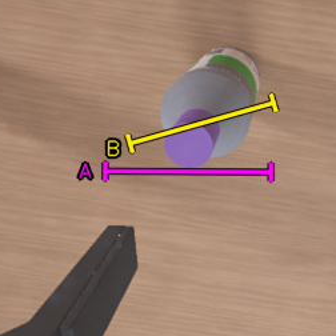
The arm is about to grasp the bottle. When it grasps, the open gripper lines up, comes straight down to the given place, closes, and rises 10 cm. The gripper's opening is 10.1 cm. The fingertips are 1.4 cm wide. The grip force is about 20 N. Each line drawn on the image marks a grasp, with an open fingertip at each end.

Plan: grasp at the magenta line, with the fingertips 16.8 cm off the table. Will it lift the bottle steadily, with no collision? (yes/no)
no
